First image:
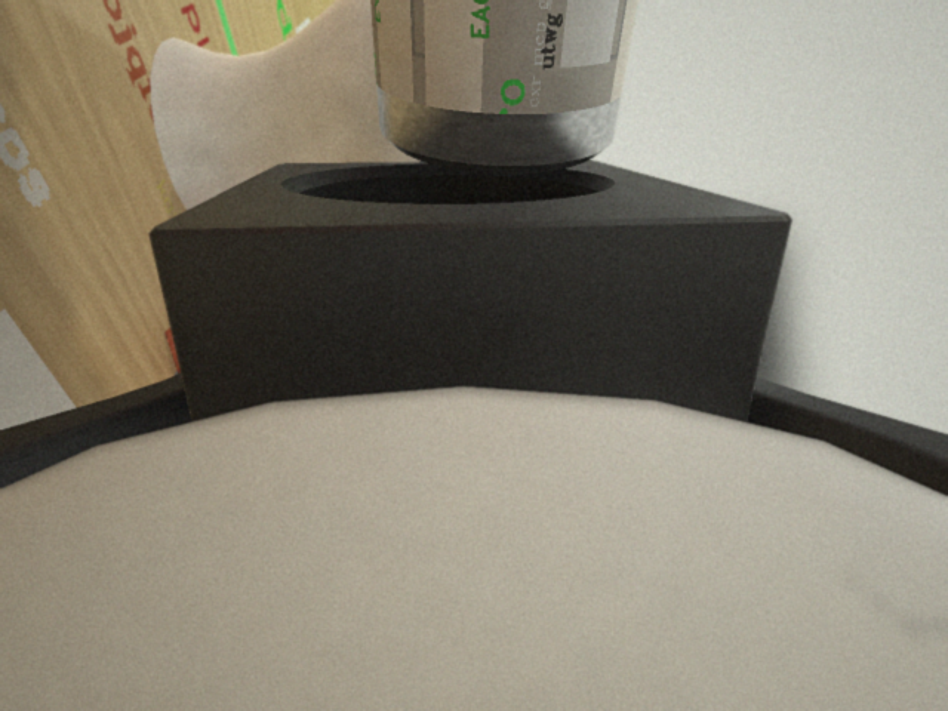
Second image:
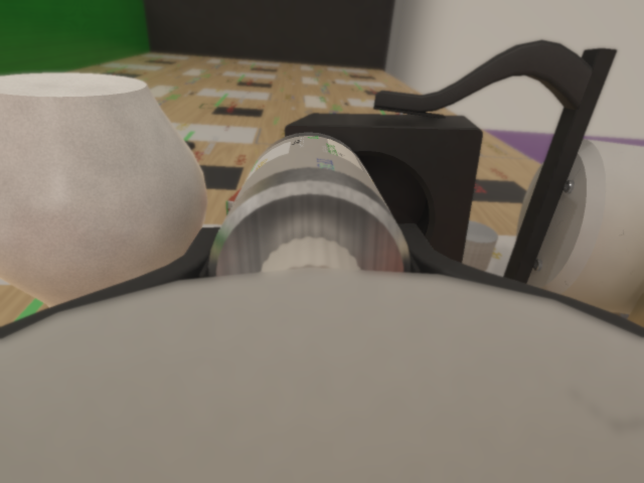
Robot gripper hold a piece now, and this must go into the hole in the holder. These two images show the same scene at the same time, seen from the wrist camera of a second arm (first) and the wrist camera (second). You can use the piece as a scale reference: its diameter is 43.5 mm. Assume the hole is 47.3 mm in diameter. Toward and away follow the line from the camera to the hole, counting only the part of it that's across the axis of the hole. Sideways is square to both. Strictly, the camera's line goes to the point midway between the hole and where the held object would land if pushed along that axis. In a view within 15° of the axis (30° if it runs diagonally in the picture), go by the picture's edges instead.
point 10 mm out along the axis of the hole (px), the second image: x=362, y=228
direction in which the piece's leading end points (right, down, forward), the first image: [-0.03, 0.79, 0.61]
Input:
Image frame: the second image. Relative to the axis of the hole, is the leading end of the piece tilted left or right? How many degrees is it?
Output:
left, 12 deg
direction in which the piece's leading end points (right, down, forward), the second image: [-0.04, -0.41, 0.91]
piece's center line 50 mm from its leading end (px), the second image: x=310, y=252
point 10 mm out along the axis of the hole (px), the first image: x=448, y=109
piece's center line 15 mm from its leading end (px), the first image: x=500, y=48
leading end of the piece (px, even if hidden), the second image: x=308, y=192
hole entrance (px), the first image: x=449, y=178
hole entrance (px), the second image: x=365, y=218
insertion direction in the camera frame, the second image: [0.20, -0.40, 0.89]
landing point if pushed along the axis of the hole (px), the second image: x=312, y=188
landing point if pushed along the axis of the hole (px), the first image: x=495, y=165
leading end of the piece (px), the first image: x=496, y=137
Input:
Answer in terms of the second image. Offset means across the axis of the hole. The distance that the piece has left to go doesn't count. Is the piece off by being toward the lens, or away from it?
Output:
Toward the lens, 1.1 mm.
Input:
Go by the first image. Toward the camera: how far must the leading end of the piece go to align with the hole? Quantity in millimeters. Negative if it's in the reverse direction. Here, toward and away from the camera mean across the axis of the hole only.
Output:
21.7
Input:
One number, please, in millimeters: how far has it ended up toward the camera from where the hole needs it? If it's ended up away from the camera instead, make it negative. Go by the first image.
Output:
-21.7 mm
